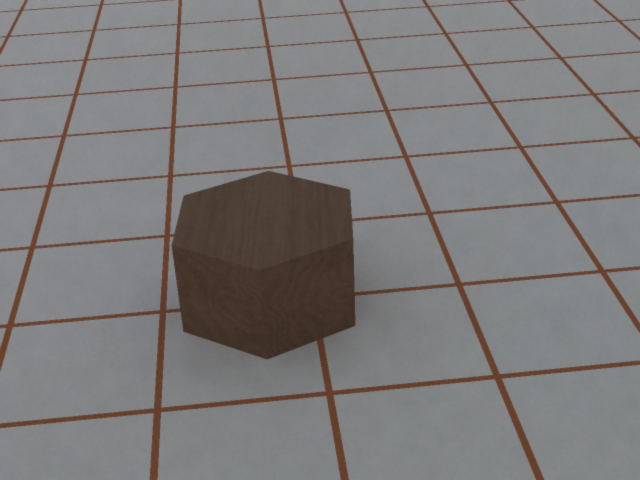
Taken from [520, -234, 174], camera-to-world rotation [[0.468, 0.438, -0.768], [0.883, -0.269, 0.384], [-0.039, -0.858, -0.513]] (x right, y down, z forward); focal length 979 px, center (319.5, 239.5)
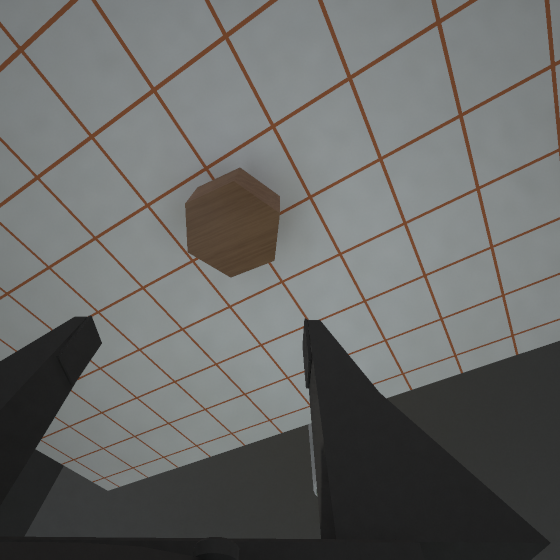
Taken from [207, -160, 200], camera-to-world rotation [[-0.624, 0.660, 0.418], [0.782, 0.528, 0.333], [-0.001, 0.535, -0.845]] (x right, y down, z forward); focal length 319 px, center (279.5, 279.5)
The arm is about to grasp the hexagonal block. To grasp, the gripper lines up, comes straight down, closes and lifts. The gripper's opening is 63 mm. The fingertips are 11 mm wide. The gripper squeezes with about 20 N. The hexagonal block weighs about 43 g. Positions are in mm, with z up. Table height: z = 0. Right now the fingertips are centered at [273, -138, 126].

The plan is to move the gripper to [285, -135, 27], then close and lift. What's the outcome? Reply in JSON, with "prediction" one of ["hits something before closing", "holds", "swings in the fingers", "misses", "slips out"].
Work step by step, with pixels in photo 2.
Open fingertips: [176, 230] and [283, 231]
Their height above the table: 27 mm
Way in: clear.
The fingers overlap it by 4 mm from their tips.
Width at the pads: 53 mm
Once gripped, the pads press on it about 5° from head-on.
Weight: about 43 g
Center of mass: [235, 223], 1 mm horizontally from the middle of where it's gripped
The pads can hold that.
Answer: {"prediction": "holds"}

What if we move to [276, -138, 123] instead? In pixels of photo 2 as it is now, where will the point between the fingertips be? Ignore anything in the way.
[198, 329]

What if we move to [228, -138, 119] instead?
[294, 212]
